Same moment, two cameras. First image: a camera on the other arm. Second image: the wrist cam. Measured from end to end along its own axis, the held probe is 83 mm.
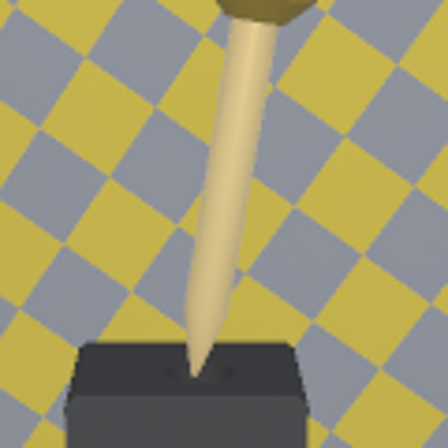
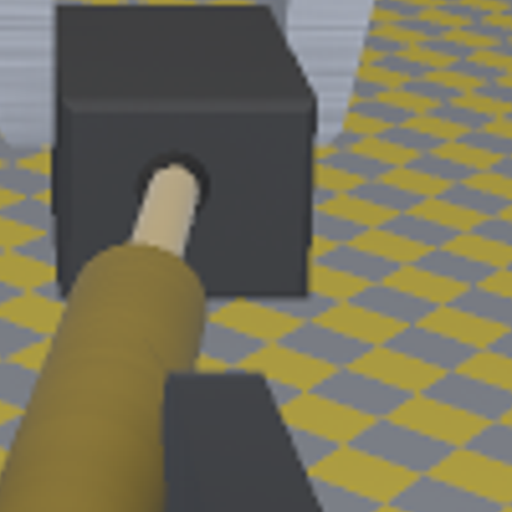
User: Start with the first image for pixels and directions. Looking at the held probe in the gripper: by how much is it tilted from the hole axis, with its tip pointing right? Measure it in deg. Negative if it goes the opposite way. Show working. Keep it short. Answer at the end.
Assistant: Tip at (194, 375)
20 mm back along its center line: (235, 136)
If it were straight, that would be at (195, 133)
The difference has a component of 40.5 px right
At about 12.74 px/mm, that's 40.5 / 12.74 = 3.2 mm
Its tail end leans asin(3.2 / 20) = 9° that way, so its tip points left
Answer: -9

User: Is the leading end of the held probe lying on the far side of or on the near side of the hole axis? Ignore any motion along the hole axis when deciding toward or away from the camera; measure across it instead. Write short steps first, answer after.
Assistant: The first image: tip at (194, 375), hole at (199, 372)
The second image: tip at (179, 170), hole at (173, 187)
Let g be the gap along the axis, d the offset away from the first image's camera, and s the offset to the right in the first image
s ≈ -0.4 mm
In the first image it looks -0.3 mm out along the axis: 0.95 g + 0.32 d = -0.3
In the second image it looks -1.1 mm out along the axis: 0.3 g + 0.92 d - 0.25 s = -1.1
Solving: g = 0.1 mm, d = -1.3 mm
Answer: near side

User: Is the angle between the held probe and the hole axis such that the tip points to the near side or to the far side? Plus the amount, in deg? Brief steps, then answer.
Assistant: If it were straight, the held probe would be seen about 71° from end-on
It's seen about 72° from end-on
Its tail end leans 72 - 71 = 1° to the far side, so its tip points to the near side
Answer: near side, 1°
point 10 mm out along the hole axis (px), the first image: (200, 255)
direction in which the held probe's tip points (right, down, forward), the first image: [-0.16, 0.94, 0.31]
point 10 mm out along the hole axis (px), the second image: (183, 227)
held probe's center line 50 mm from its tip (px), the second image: (103, 425)
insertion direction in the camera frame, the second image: [0.00, -0.32, 0.95]
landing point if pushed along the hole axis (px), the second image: (179, 169)
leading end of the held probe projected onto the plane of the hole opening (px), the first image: (194, 377)
